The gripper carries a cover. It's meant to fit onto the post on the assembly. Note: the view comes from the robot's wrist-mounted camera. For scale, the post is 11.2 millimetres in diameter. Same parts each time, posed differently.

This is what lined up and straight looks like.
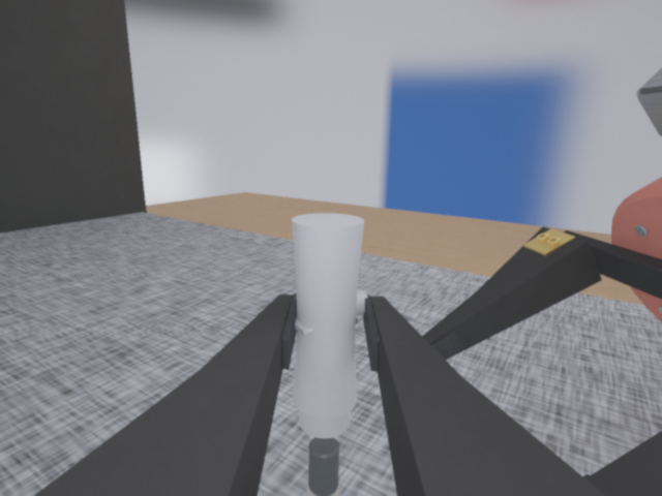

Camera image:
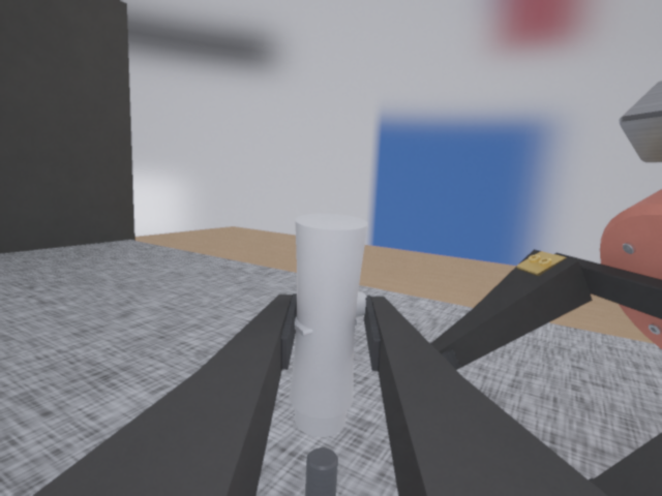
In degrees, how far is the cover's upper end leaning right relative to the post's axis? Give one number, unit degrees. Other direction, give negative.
0

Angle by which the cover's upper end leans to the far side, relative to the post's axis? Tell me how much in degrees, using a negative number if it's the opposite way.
-7

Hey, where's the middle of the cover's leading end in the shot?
(320, 418)

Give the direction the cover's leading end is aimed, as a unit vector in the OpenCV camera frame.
[-0.06, 0.96, 0.29]

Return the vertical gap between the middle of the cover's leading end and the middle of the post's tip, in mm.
11.9

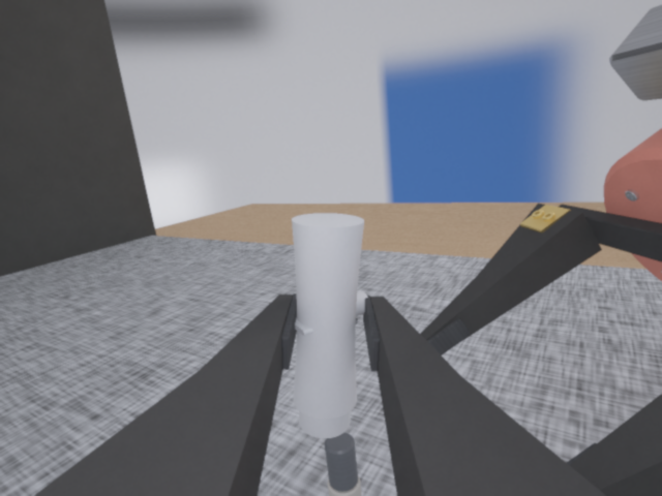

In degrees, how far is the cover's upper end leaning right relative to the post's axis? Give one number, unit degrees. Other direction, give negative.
7

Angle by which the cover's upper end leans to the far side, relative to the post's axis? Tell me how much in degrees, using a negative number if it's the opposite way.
-1

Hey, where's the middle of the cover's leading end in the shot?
(324, 420)

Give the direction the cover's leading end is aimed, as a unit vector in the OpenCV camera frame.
[-0.02, 0.96, 0.26]

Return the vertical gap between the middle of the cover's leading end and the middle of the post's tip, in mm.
11.6

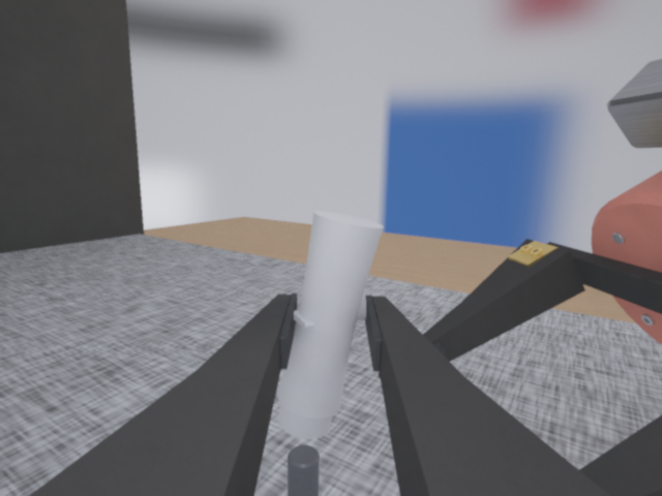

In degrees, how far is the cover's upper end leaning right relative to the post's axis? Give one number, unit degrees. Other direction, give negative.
11

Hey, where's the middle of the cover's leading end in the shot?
(303, 421)

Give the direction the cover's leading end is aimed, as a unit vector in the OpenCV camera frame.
[-0.21, 0.96, 0.20]

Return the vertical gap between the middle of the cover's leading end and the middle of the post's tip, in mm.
12.9

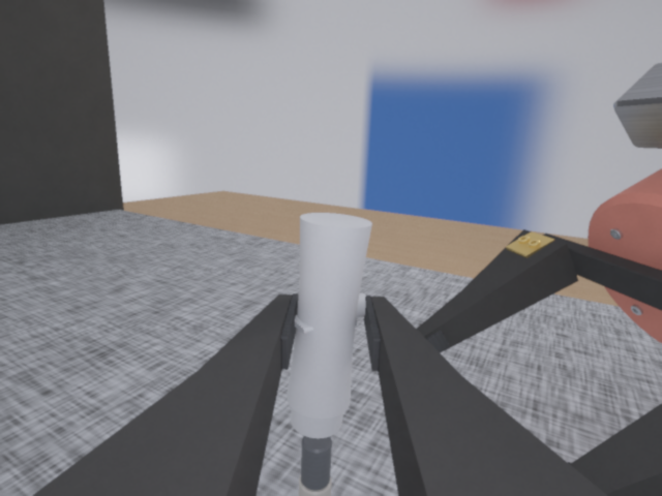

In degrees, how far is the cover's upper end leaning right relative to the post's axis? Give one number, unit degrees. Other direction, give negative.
3

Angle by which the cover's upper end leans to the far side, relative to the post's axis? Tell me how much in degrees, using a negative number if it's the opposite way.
0

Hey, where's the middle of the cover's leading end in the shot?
(316, 420)

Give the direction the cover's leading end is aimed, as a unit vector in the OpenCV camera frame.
[-0.09, 0.96, 0.26]

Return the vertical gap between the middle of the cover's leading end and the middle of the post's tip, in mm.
11.1

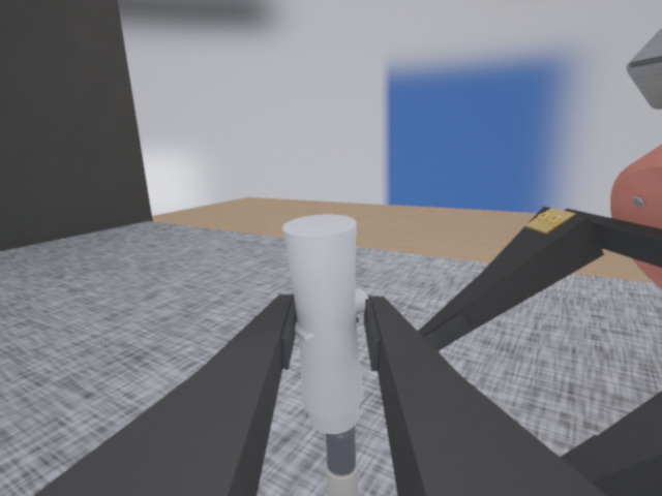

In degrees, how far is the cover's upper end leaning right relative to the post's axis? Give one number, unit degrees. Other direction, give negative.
-1

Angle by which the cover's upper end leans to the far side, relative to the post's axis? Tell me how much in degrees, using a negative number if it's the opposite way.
-5

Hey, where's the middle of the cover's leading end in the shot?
(334, 414)

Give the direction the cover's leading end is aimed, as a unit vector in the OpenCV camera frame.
[0.06, 0.94, 0.35]

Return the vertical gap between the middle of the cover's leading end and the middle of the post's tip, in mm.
6.5

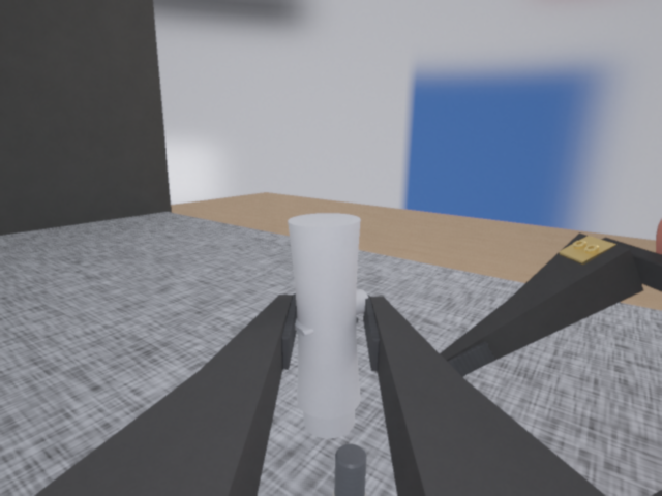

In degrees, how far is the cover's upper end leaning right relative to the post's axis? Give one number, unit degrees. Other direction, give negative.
-2

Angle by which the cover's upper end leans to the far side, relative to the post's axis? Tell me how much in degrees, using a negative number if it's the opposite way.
0

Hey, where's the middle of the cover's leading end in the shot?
(329, 420)

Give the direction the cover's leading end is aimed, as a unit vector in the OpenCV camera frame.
[0.02, 0.97, 0.26]

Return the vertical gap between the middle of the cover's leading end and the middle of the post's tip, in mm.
11.2

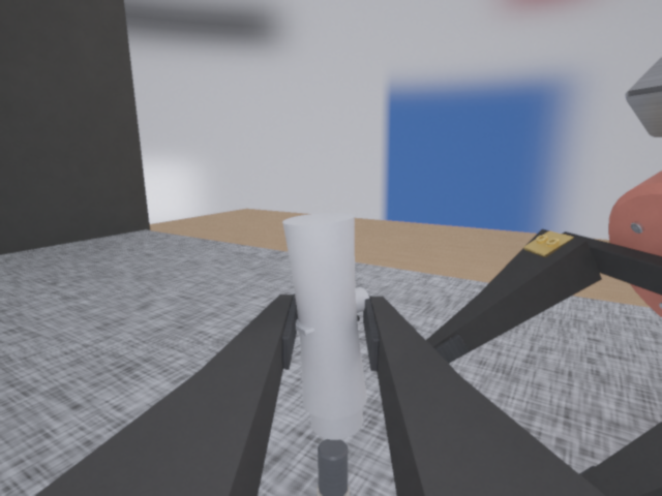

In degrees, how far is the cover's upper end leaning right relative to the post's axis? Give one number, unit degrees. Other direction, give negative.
-4

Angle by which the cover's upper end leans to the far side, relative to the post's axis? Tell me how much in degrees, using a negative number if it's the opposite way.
0

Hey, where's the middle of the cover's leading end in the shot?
(337, 422)

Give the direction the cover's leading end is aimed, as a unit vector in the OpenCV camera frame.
[0.08, 0.97, 0.23]

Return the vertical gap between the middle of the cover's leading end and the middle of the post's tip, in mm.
12.6
